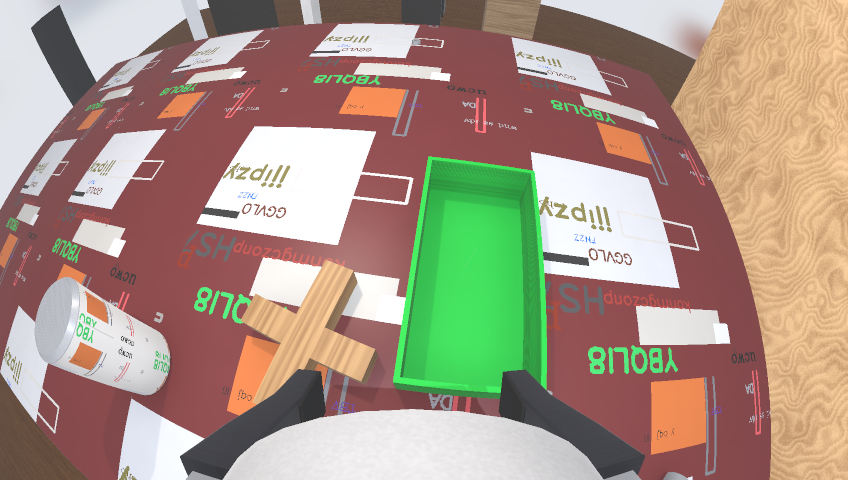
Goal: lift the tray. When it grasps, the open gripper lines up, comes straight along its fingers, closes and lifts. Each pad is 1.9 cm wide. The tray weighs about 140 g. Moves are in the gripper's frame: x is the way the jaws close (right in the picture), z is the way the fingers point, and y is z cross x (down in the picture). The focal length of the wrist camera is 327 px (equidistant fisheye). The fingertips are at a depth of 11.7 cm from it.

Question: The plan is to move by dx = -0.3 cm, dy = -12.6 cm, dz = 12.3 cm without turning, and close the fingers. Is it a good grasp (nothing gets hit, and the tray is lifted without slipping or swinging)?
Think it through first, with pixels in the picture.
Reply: Open fingertips: [361, 140] and [456, 141]
Their height above the table: 9.6 cm
Way in: clear.
Between the pads: nothing. They close 5.7 cm short of it.
Answer: No.

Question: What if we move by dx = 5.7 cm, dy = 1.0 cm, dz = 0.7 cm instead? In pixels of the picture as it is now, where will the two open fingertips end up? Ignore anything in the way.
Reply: [464, 404] and [607, 387]

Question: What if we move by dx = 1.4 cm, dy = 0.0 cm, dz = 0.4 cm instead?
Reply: [359, 389] and [529, 384]
